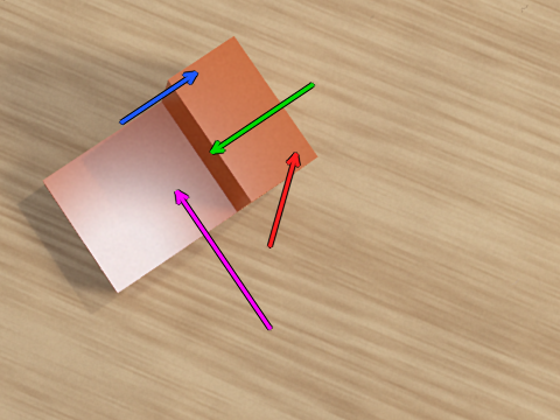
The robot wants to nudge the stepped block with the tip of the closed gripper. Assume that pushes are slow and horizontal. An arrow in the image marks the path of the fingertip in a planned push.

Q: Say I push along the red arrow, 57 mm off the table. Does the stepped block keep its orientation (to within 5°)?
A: No

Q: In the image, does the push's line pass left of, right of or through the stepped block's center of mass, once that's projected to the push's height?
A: Right of it

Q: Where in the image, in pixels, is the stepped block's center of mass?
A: [200, 154]
